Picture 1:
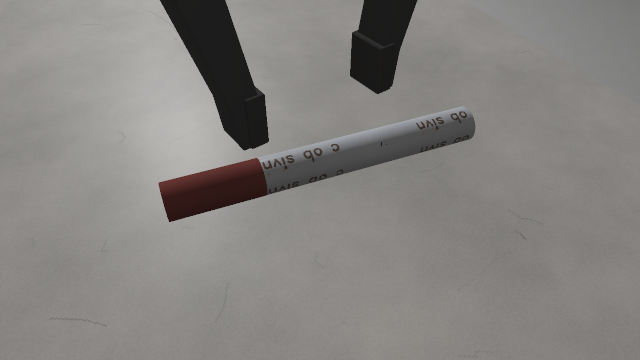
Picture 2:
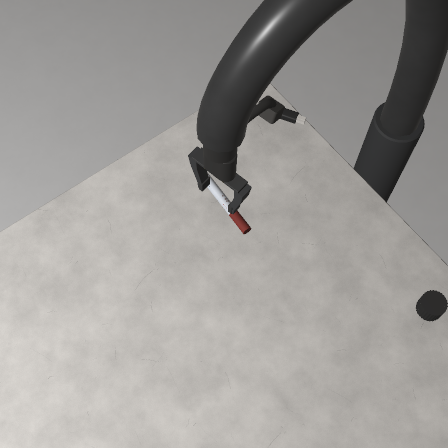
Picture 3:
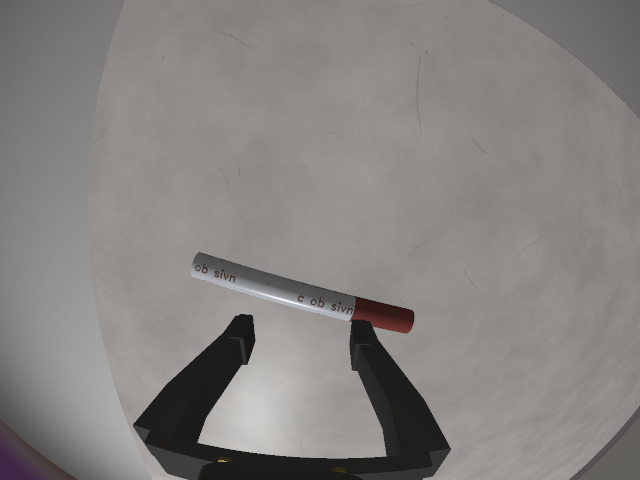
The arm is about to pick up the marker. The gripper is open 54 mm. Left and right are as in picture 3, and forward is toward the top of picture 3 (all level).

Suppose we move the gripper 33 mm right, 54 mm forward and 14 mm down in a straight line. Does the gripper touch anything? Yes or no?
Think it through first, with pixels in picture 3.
Path of the gripper's tip: (301, 331) to (363, 231)
Height above the table: 30 mm to 16 mm
Nothing is in the way.
Answer: No
